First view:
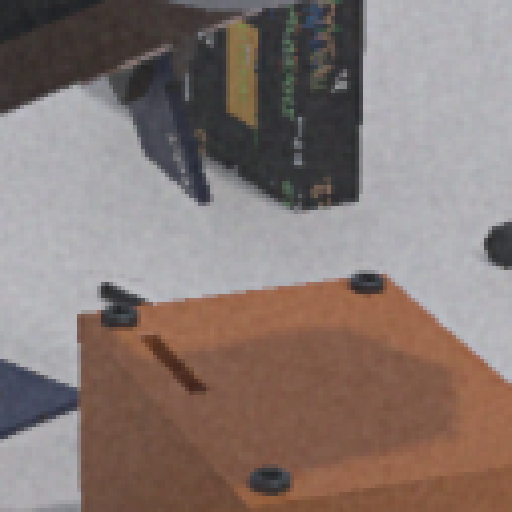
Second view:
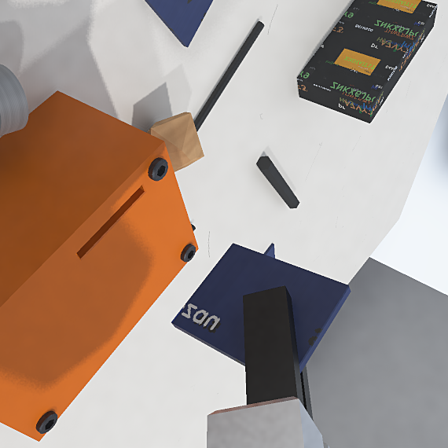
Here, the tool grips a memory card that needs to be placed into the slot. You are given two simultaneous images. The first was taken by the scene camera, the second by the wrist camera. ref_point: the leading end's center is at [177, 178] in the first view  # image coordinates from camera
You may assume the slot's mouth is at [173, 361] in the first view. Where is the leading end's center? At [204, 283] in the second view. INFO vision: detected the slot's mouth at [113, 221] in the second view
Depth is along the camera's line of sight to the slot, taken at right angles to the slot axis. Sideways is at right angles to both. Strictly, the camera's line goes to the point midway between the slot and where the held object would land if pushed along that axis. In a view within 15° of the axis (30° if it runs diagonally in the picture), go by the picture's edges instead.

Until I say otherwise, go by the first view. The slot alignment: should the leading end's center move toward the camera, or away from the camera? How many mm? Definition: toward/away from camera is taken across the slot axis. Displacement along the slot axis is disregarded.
away, 2 mm
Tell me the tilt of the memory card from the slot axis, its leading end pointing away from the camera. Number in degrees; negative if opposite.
6
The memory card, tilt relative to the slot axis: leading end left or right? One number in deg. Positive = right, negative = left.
16
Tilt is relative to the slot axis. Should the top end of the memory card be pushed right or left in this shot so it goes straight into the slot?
Right.
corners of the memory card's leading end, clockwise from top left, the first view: [143, 155], [156, 150], [213, 201], [200, 206]
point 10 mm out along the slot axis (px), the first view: [173, 303]
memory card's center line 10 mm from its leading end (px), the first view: [160, 120]
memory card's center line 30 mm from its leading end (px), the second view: [312, 332]
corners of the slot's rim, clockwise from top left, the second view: [142, 185], [145, 191], [81, 259], [77, 253]
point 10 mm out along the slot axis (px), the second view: [141, 238]
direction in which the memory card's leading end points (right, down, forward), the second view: [-0.75, -0.24, 0.62]
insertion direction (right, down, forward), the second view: [-0.81, -0.42, 0.40]
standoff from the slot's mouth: 31 mm
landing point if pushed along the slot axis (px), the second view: [108, 226]
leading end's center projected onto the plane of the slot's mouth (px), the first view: [177, 365]
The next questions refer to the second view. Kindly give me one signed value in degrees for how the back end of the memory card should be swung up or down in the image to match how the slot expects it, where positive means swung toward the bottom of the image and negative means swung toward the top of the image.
+5°
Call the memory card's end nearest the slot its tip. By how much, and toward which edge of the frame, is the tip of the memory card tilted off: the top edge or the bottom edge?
5° toward the bottom edge
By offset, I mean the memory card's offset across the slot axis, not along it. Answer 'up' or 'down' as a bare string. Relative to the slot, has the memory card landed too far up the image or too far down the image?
down
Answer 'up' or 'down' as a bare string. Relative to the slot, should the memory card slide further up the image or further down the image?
up
